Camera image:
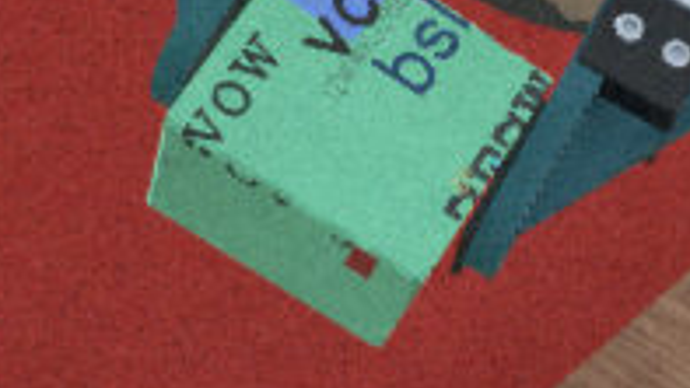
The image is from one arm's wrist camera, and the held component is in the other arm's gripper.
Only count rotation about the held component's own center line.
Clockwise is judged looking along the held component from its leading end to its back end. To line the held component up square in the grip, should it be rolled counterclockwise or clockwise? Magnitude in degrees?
6° counterclockwise

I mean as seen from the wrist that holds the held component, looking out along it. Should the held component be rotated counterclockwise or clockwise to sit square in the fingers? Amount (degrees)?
6° clockwise

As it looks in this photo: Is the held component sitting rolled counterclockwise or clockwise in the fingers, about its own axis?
Clockwise

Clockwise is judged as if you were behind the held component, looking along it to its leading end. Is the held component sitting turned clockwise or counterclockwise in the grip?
Counterclockwise
